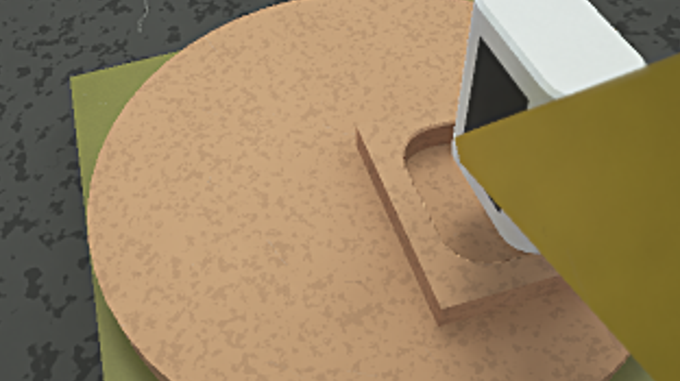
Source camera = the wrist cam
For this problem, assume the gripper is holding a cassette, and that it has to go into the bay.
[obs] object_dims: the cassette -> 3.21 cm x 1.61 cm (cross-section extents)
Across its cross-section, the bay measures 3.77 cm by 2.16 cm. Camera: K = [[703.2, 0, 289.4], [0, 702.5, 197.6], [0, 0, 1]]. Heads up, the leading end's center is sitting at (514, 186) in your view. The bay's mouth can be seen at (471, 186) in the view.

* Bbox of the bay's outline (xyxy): [403, 122, 544, 261]
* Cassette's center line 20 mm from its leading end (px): (533, 113)
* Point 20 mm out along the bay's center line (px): (483, 121)
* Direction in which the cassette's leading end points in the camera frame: [0.08, 0.61, 0.79]
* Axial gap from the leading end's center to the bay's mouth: 10 mm
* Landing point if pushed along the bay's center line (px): (505, 216)
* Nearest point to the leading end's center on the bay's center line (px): (477, 155)
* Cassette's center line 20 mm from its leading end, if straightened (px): (533, 113)
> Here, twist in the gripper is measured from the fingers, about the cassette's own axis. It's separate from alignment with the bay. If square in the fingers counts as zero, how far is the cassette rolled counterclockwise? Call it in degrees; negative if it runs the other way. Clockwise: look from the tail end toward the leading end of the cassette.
0
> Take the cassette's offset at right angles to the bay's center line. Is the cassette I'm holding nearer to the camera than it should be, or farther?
It's nearer than it should be.
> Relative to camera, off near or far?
Near
